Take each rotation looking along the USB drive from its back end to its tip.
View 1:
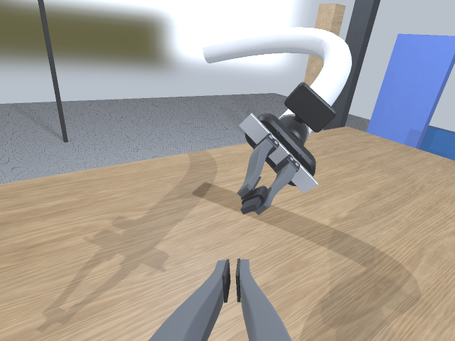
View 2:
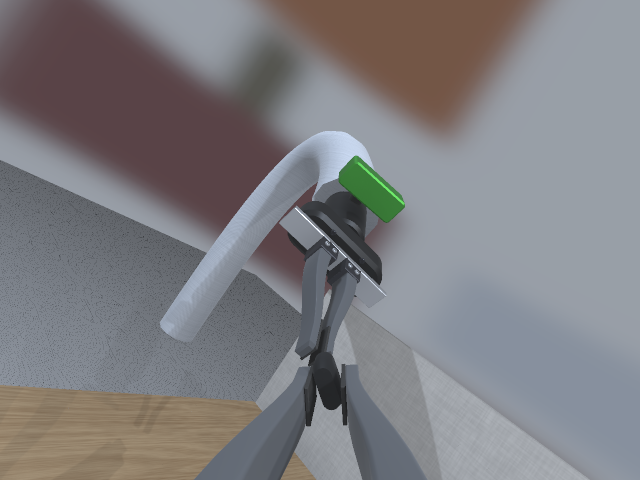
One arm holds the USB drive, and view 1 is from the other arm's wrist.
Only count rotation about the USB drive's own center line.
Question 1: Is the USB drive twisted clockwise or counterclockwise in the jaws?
Counterclockwise
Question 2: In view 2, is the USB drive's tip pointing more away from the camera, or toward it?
Away
